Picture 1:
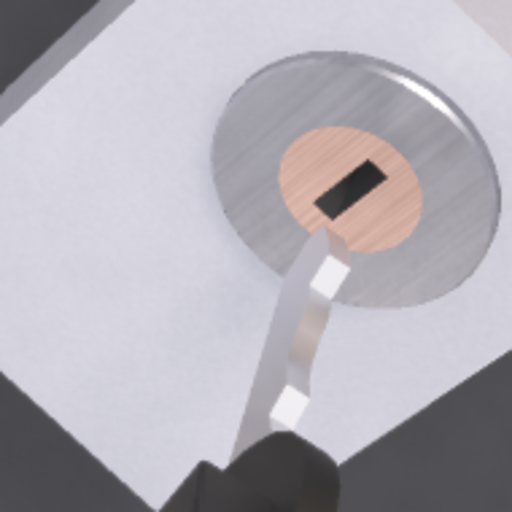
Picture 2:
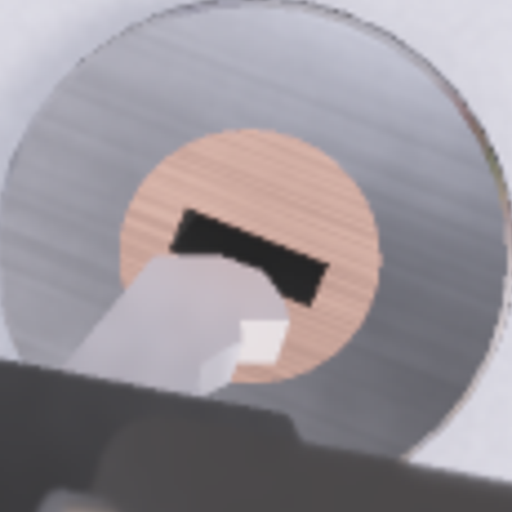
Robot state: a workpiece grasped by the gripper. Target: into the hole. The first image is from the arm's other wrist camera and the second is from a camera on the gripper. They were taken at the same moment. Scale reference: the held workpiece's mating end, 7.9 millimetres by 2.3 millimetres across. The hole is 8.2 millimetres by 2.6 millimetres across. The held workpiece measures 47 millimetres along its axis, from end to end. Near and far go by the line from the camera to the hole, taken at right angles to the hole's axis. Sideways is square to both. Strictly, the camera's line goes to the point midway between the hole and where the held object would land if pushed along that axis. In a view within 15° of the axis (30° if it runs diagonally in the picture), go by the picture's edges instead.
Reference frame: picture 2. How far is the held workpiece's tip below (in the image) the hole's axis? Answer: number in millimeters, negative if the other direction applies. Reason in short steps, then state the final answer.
Leading end at (234, 283), hole at (248, 257)
Gap along the axis ≈ 7.7 mm
Pushed straight in, it lands at (249, 259)
Its miss has a component of 2.3 px toward the bottom of the picture
Scale that way ≈ 18.3 px/mm
Offset = 2.3 / 18.3 = 0.1 mm
Final answer: 0.1
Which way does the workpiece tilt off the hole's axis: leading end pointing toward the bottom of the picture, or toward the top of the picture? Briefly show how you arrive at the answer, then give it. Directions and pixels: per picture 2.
Leading end at (234, 283)
10 mm back along its center line: (189, 345)
If it were straight, that would be at (212, 318)
The difference has a component of 29.1 px toward the bottom of the picture
At about 20.0 px/mm, that's 29.1 / 20.0 = 1.5 mm
Its tail end leans asin(1.5 / 10) = 9° that way, so its leading end points toward the top of the picture
Final answer: up
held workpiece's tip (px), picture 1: (326, 238)
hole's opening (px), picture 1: (350, 189)
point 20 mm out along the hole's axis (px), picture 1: (281, 324)
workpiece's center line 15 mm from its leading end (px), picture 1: (290, 367)
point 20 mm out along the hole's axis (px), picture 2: (205, 324)
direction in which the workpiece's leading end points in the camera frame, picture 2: [0.39, -0.31, 0.87]
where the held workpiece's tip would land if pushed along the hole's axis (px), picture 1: (351, 189)
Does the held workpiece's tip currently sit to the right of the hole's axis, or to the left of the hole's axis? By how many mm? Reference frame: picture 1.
0.1 mm right
